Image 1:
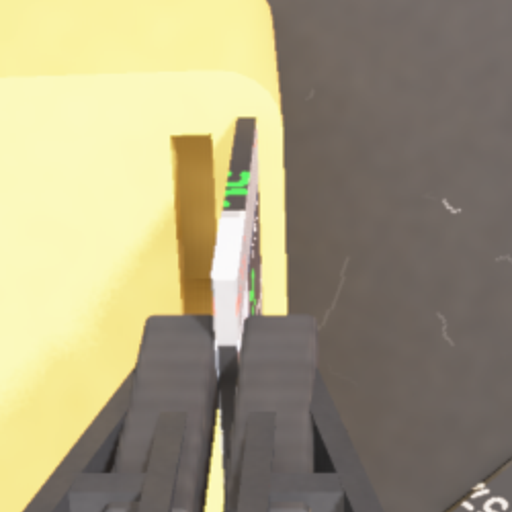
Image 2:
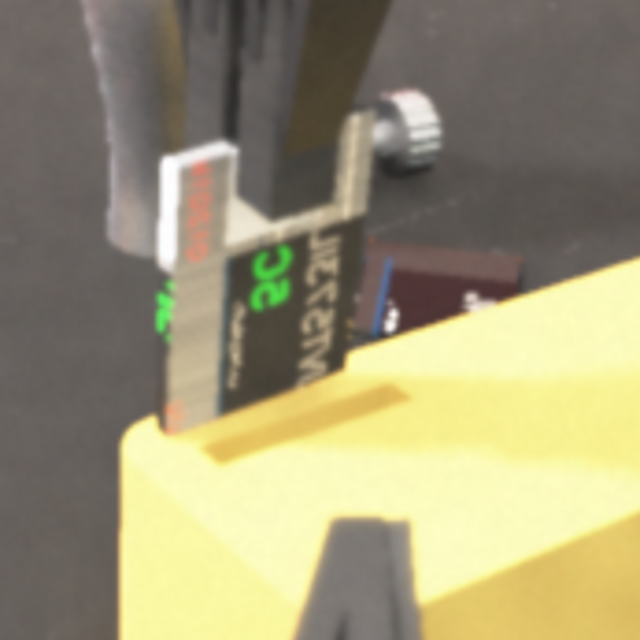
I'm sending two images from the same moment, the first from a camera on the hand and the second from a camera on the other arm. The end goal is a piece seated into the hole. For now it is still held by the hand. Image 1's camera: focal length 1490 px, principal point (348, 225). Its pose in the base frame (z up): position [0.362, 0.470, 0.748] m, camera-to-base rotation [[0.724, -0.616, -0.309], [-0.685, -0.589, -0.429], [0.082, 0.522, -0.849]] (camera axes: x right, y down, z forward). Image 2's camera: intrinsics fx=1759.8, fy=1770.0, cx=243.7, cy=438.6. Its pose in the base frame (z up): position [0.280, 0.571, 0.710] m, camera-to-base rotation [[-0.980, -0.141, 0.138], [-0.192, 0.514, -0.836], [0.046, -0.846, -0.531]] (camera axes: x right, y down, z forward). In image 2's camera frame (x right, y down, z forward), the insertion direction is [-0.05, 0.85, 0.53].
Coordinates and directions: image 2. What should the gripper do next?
Tilt the piece's rear end 5° to the far side, pivoting on its leading end. Move the piece 0.0060 m right and 0.0026 m to the near side. Then guide it straight in.
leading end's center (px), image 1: (250, 219)
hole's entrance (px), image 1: (197, 242)
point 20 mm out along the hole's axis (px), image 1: (196, 353)
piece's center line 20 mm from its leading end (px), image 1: (238, 321)
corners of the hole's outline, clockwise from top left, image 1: (169, 135), (212, 133), (222, 340), (183, 342)
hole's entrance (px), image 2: (308, 422)
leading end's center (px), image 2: (253, 400)
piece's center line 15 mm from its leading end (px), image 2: (262, 282)
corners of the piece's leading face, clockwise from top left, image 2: (155, 430), (335, 362), (347, 372), (166, 440)
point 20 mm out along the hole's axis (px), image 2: (321, 253)
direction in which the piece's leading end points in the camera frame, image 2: [-0.06, 0.79, 0.61]
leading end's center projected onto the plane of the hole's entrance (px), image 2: (253, 406)
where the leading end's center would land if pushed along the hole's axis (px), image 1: (250, 215)
